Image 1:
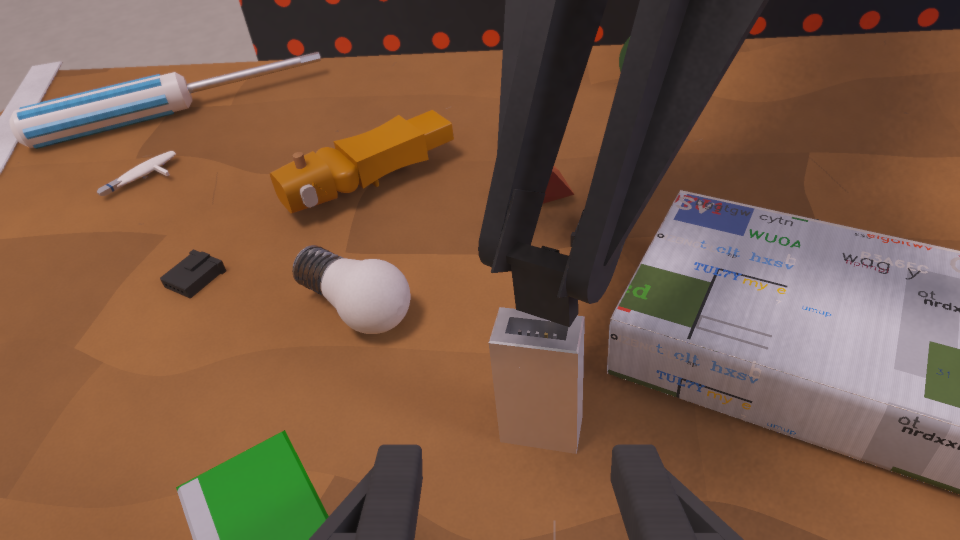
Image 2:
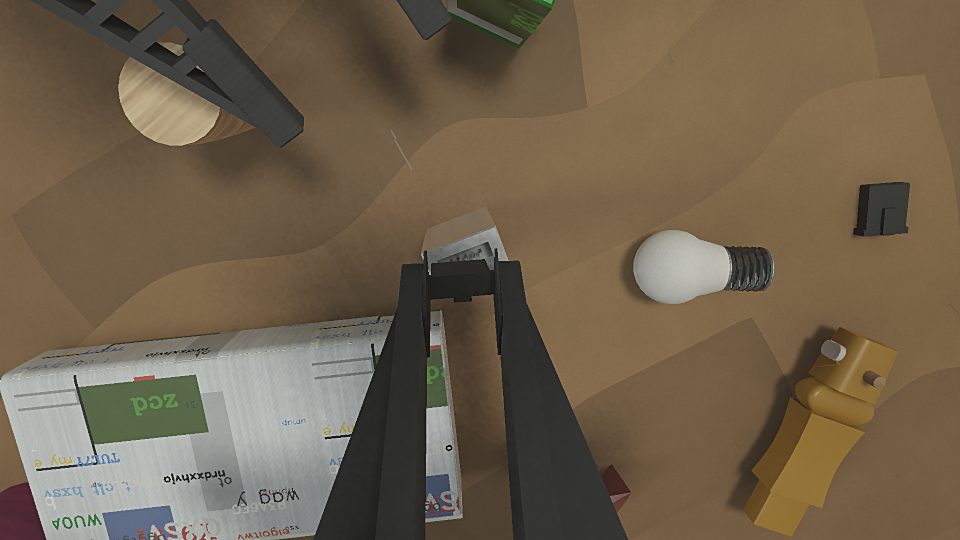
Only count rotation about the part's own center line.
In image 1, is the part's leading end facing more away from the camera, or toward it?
Away
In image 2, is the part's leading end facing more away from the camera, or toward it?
Away
